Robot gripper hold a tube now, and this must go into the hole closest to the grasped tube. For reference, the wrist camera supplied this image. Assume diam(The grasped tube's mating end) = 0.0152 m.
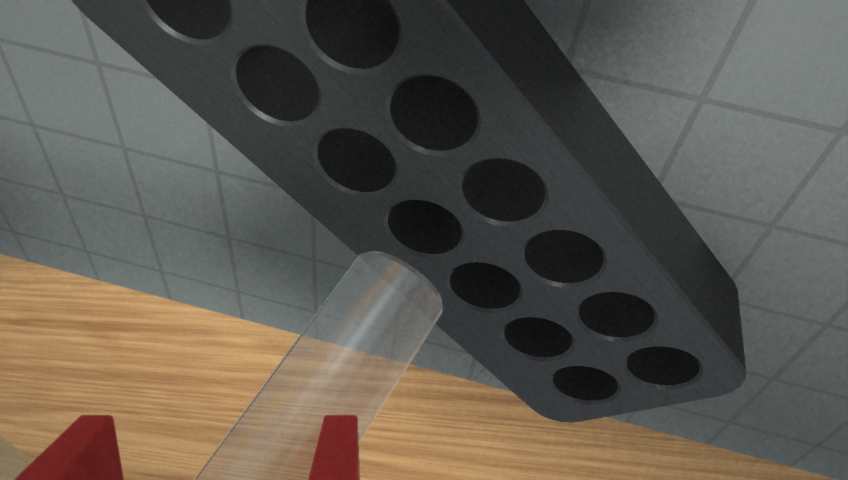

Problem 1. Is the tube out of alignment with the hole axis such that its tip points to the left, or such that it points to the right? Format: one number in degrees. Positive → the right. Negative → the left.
14
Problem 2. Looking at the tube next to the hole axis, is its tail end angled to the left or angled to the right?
left
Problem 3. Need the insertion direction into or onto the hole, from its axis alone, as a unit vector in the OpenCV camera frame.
[0.23, -0.71, 0.66]
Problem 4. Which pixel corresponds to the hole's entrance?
x=432, y=117
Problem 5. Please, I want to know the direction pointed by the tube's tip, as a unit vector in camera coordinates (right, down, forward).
[0.52, -0.75, 0.42]
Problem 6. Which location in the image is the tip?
x=402, y=280
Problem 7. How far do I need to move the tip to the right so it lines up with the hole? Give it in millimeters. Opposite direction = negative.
-4.6
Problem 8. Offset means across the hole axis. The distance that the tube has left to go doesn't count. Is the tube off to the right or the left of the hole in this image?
The right
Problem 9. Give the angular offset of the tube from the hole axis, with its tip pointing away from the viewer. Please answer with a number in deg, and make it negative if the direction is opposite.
-16
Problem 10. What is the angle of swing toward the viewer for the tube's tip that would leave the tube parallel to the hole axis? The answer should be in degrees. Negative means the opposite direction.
-16
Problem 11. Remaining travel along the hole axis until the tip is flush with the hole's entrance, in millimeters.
37.3 mm
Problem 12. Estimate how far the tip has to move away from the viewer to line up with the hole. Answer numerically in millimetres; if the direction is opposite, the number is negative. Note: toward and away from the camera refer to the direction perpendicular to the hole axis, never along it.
-1.4
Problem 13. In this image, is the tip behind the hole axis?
yes
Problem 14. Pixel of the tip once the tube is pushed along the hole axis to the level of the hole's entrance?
x=453, y=131
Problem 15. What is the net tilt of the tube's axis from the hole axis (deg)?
22°
